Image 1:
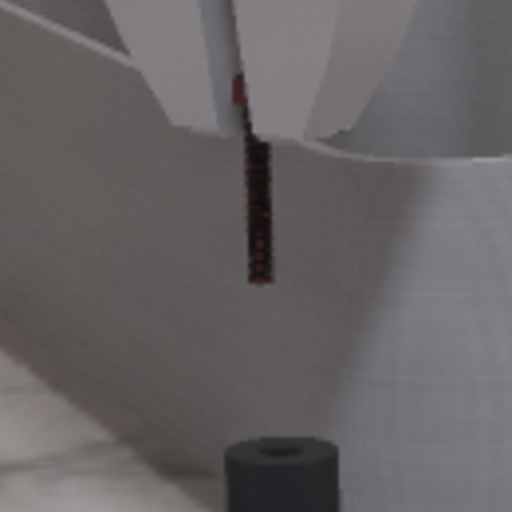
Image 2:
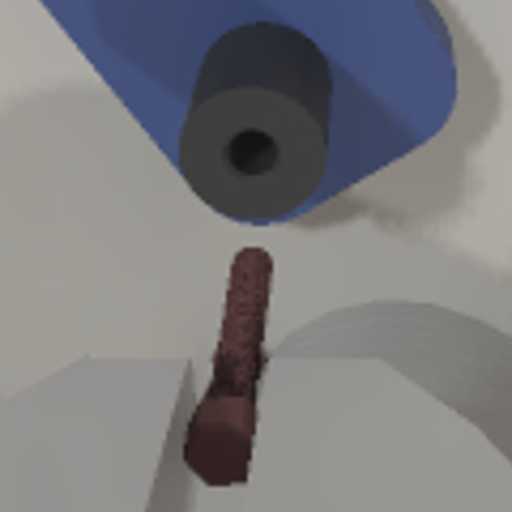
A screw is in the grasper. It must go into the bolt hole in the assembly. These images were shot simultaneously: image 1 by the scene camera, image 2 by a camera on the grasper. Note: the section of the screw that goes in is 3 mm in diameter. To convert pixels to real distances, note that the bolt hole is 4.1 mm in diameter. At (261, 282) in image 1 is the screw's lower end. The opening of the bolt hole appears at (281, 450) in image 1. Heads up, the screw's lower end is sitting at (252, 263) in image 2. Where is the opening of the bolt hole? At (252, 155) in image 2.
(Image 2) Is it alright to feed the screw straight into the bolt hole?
Not yet. Shift the screw 1 mm left and 1 mm away from the camera. Then slide it straight in.
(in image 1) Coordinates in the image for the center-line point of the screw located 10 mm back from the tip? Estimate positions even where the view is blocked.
(258, 189)
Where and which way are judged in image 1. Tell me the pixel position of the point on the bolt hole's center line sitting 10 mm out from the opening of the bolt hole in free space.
(279, 359)
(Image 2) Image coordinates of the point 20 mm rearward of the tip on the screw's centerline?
(227, 437)
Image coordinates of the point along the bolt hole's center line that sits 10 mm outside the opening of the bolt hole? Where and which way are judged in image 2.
(241, 214)
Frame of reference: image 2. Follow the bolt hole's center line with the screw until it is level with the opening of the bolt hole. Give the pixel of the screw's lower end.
(270, 147)
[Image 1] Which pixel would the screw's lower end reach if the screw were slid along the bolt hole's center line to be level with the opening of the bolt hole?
(266, 449)
